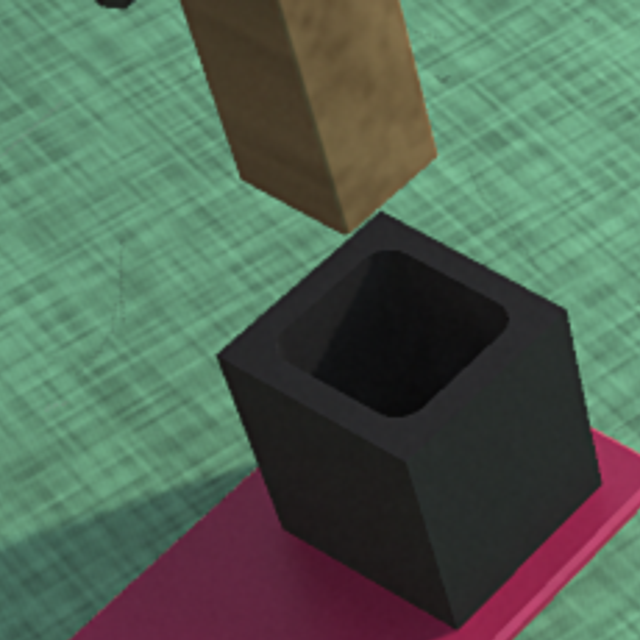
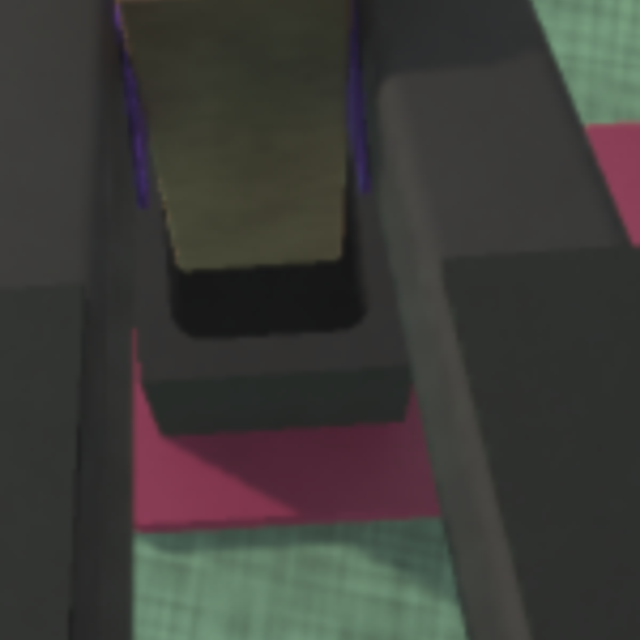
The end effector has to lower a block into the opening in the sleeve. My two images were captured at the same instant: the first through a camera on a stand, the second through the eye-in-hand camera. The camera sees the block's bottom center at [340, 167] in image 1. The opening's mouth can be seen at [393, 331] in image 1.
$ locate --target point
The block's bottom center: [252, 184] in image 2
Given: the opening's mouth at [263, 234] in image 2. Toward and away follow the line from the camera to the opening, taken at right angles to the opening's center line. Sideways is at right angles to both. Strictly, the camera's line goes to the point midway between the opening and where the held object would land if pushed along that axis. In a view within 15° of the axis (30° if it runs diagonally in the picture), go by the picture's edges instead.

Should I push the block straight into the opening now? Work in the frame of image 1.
Yes. It's lined up and straight, so slide it straight in.
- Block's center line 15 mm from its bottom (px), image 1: [306, 53]
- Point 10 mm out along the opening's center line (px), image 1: [374, 268]
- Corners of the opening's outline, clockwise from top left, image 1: [262, 348], [384, 241], [521, 315], [402, 426]
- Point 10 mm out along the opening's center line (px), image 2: [260, 207]
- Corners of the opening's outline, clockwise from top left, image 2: [157, 146], [349, 131], [374, 329], [172, 342]
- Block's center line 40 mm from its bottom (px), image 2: [237, 30]
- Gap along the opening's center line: 23.3 mm
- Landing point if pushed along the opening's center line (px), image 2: [258, 250]
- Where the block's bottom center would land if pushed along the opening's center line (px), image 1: [385, 322]
